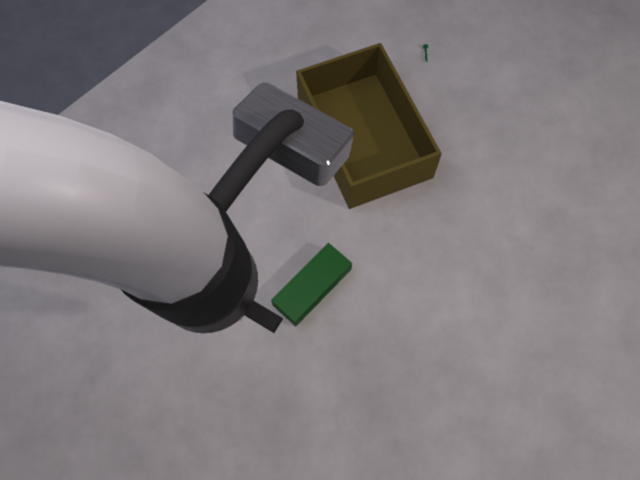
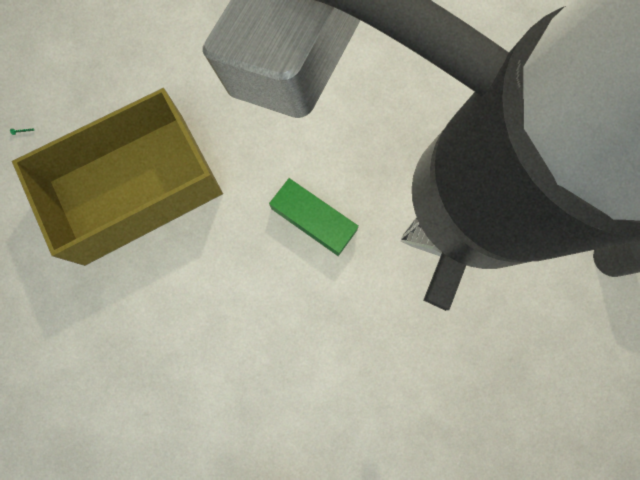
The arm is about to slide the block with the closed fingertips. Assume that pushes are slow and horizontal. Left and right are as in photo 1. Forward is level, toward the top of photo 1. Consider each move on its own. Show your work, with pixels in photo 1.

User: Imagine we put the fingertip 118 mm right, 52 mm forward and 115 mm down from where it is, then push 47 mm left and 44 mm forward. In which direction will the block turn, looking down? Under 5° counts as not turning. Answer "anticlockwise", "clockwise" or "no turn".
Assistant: Center of mass: (312, 284)
Path: (369, 296) to (324, 257)
Looking along the push, its line passes 32 mm right of the center of mass.
Pushing on the right turns it counterclockwise.
Answer: anticlockwise

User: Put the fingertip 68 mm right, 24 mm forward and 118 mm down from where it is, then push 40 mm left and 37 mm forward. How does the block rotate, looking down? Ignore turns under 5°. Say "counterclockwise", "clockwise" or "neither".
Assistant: Center of mass: (312, 284)
Path: (322, 323) to (284, 289)
Looking along the push, its line passes 23 mm left of the center of mass.
Pushing on the left turns it clockwise.
Answer: clockwise
